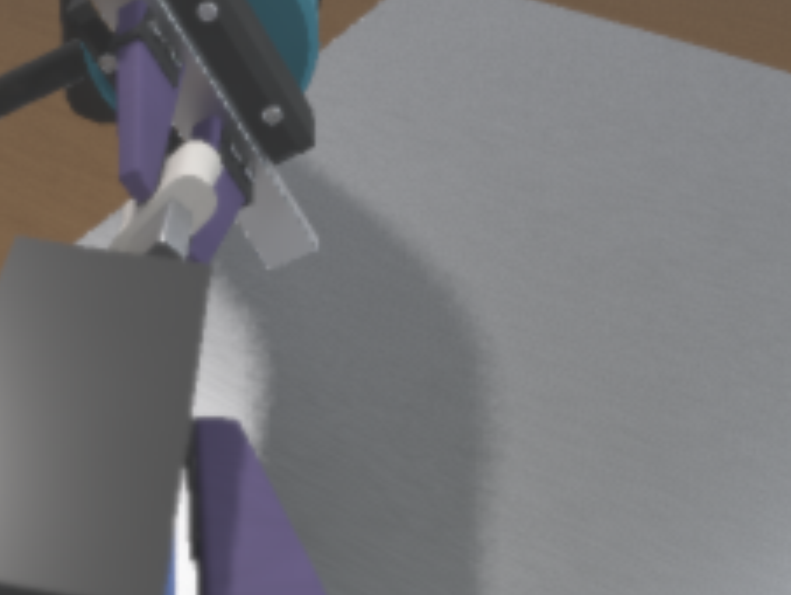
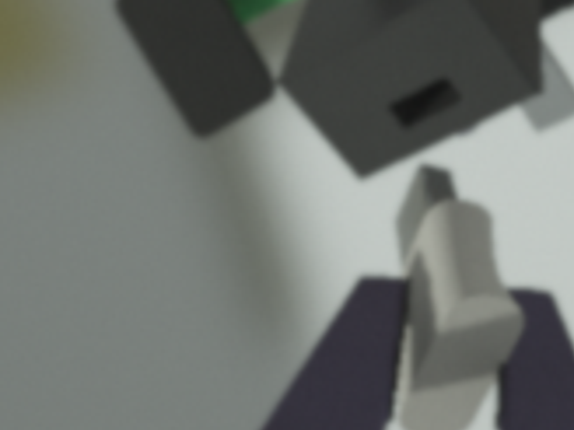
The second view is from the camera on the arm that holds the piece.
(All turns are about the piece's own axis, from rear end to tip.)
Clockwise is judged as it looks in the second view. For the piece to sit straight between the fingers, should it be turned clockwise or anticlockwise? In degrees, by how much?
17° anticlockwise
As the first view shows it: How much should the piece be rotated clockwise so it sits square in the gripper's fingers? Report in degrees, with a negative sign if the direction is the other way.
17
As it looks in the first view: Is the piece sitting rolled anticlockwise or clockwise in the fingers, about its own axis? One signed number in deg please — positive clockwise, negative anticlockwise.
-17
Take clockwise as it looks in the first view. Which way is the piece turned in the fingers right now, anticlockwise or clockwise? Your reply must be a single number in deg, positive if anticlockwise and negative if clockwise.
17
